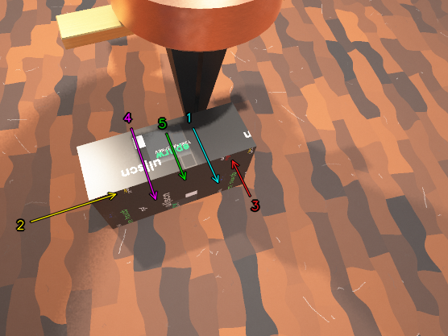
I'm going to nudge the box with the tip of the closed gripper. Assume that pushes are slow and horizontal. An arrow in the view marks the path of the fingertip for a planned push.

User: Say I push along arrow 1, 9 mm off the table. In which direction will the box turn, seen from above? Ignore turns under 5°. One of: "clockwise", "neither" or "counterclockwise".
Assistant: clockwise

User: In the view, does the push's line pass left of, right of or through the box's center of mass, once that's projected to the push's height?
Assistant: Right of it

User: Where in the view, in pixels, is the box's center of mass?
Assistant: (170, 168)

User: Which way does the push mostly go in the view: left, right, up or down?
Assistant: down
